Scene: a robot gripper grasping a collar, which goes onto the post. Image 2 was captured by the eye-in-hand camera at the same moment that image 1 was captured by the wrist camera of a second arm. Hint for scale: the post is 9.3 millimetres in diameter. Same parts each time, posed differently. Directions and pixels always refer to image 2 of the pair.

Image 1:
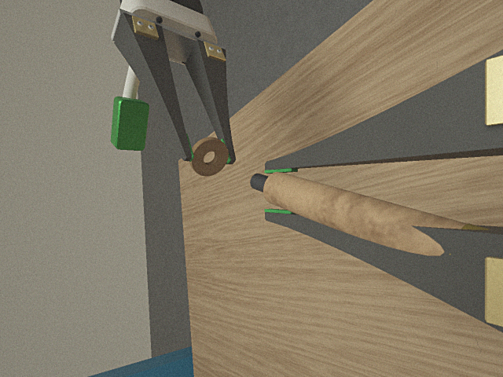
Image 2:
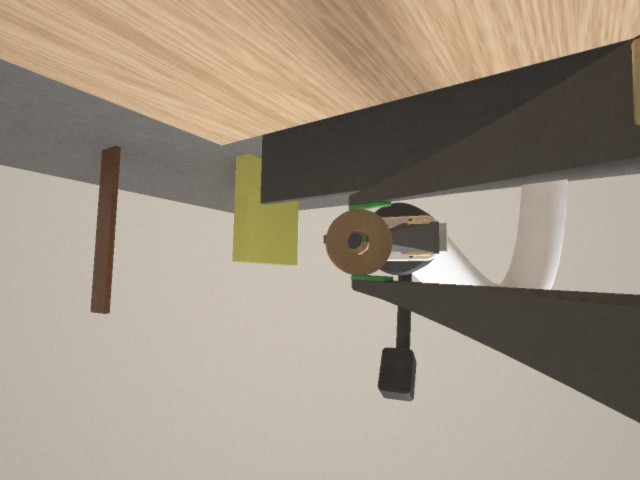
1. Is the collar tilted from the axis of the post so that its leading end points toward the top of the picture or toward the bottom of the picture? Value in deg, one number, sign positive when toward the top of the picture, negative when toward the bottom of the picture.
-3.4
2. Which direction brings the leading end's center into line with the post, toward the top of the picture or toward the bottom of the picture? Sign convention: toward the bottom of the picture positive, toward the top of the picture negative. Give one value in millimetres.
-1.0

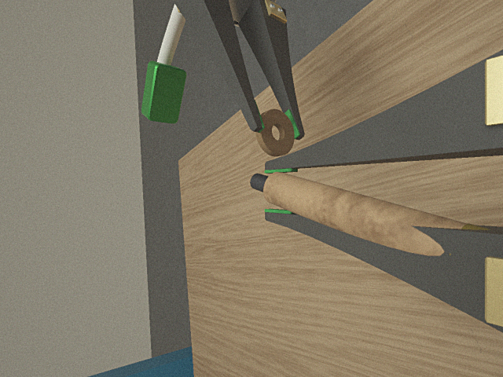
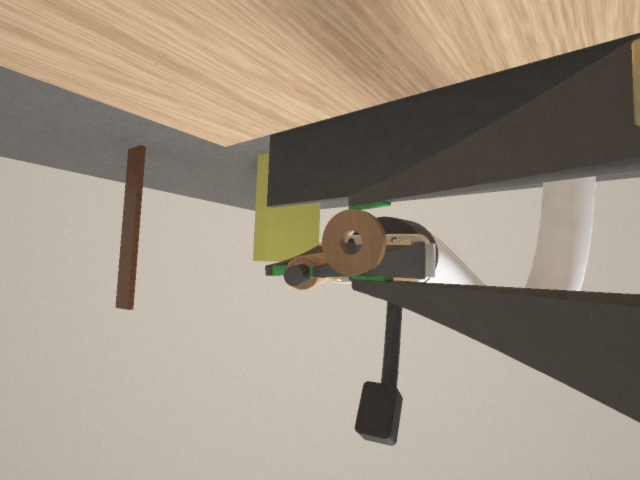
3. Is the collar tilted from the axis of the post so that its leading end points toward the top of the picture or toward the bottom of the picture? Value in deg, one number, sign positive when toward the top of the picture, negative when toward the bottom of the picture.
-0.9
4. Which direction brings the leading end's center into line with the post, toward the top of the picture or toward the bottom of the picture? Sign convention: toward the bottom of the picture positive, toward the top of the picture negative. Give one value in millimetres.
15.2

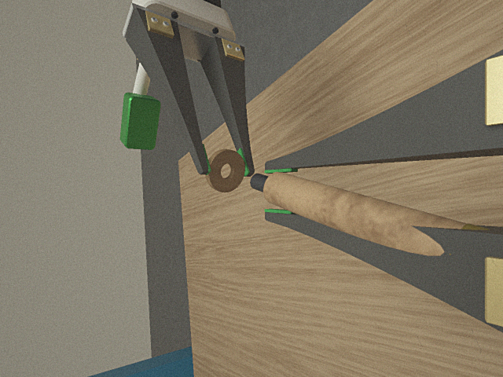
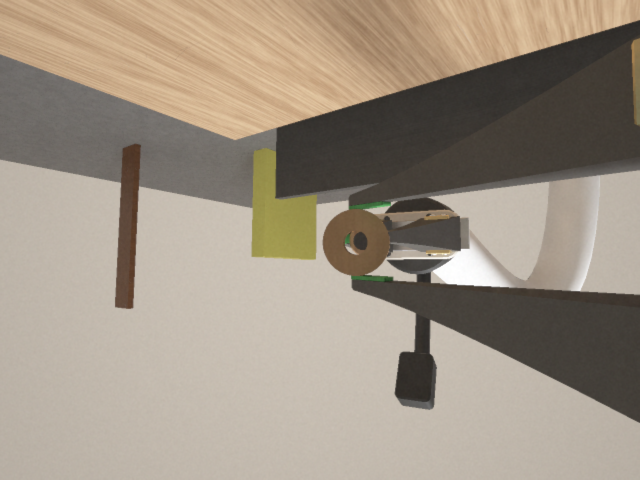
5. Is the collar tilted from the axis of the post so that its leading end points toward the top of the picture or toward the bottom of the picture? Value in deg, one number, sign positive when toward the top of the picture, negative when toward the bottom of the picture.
-0.9
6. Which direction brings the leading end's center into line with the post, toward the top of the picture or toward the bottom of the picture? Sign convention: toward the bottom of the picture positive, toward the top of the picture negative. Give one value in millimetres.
-0.3

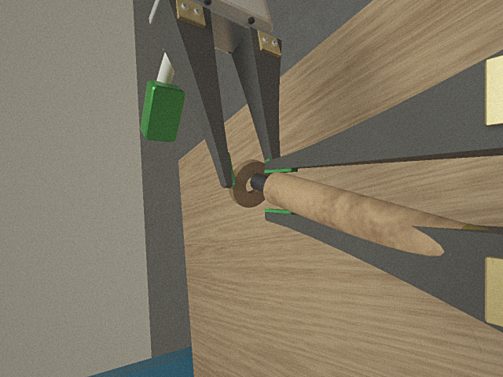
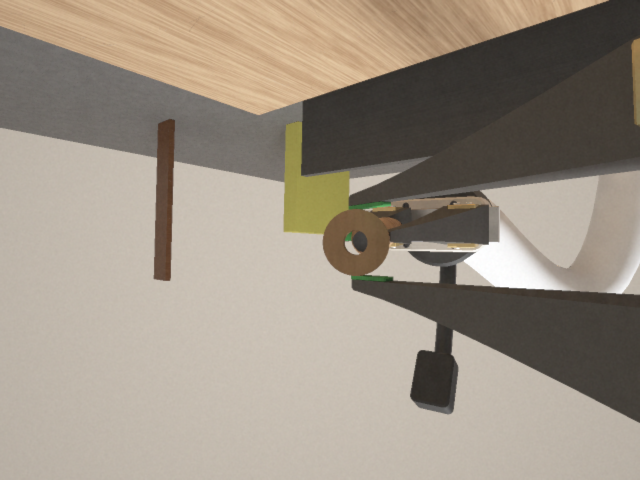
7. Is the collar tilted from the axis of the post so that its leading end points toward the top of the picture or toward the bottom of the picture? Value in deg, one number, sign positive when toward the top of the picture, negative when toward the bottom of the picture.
-4.5
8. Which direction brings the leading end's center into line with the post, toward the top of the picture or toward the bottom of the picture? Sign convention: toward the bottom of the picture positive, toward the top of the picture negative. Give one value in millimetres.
-0.5
